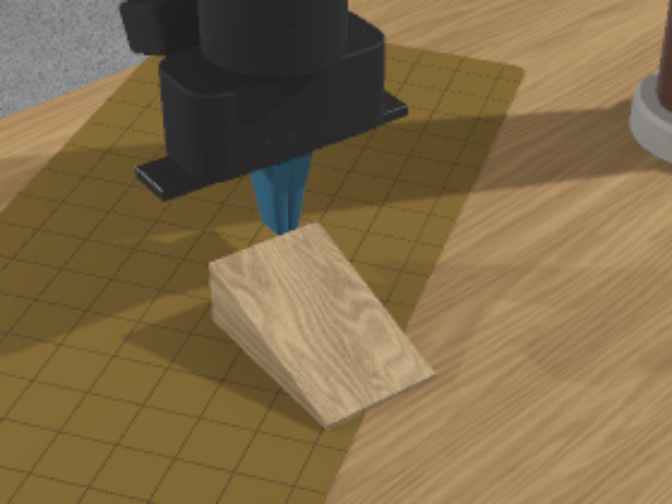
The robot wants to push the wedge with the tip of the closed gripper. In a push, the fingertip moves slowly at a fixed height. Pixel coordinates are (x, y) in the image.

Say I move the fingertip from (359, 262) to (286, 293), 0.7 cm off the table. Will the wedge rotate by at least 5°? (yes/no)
yes

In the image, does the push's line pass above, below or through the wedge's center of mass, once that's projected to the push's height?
Above it

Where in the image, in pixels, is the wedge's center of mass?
(305, 315)

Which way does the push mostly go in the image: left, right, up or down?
left
